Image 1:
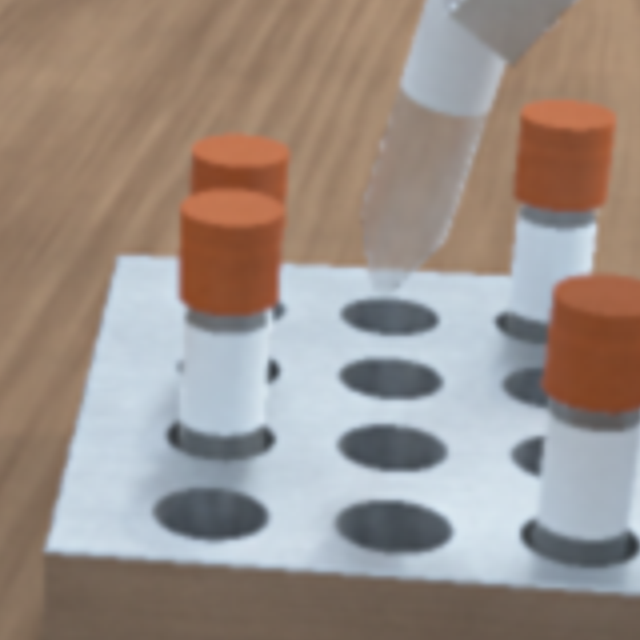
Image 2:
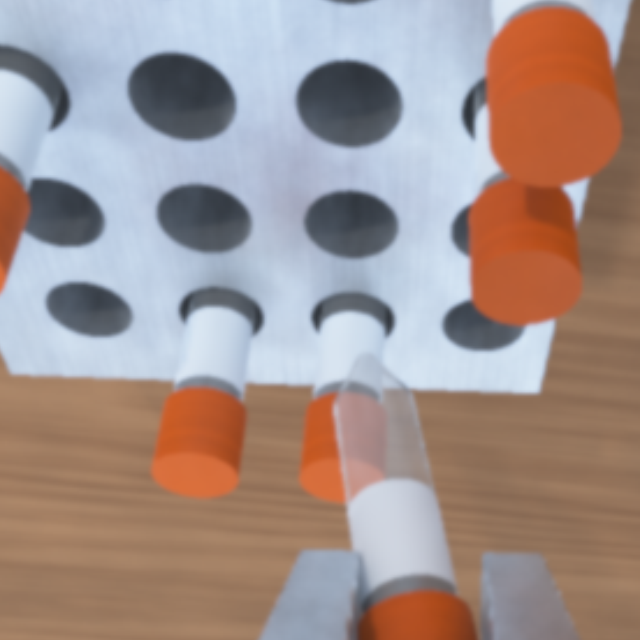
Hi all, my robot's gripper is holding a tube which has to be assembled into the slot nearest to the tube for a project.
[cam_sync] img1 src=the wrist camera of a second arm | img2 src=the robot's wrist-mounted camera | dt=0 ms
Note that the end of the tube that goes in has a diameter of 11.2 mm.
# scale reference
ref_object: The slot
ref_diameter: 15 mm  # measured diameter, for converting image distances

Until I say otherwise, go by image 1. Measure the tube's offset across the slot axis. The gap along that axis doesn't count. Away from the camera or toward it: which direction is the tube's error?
Toward the camera.

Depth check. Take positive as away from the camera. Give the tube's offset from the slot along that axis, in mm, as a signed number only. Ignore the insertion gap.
-3.4

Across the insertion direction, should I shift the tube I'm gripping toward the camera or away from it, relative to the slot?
I should shift it away from the camera.

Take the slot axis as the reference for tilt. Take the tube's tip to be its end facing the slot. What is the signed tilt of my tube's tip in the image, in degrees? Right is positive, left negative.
-11°

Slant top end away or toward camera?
away

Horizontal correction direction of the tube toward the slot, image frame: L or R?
R
